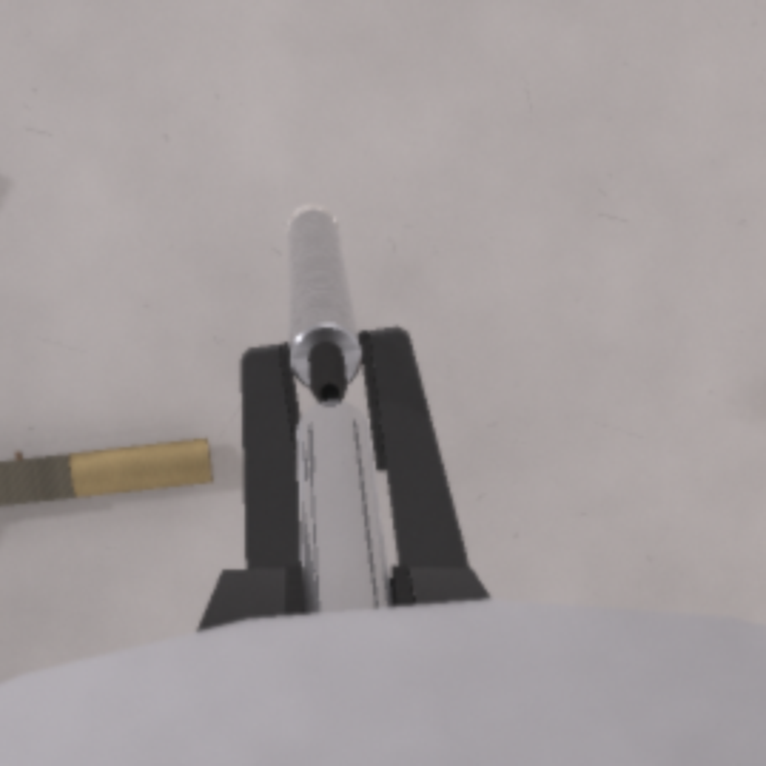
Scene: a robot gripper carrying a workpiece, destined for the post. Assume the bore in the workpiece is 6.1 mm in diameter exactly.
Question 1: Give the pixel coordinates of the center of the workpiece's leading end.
(332,432)
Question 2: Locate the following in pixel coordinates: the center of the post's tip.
(329,392)
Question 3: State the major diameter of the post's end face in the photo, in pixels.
30
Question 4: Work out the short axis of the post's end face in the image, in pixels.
29
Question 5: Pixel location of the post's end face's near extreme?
(328,378)
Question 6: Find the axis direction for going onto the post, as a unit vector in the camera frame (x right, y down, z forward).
[0.00, -0.42, 0.91]
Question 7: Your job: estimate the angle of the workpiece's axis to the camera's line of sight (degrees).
28
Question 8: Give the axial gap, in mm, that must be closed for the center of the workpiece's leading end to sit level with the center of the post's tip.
30.0 mm
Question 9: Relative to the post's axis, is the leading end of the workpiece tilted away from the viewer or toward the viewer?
Toward
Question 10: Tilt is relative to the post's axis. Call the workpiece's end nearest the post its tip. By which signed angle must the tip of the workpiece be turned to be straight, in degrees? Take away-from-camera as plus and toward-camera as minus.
+8°
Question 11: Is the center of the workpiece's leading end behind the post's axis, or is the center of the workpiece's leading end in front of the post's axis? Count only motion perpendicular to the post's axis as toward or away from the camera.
In front
